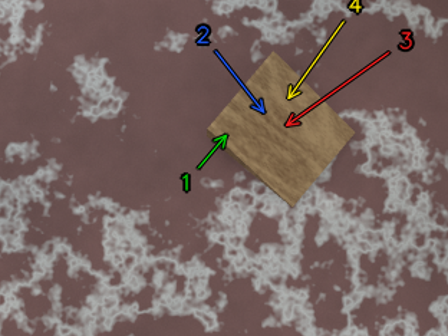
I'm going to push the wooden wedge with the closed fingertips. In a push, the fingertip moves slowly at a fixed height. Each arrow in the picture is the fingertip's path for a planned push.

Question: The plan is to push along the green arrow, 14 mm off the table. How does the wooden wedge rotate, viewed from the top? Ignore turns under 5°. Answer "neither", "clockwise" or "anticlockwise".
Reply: clockwise
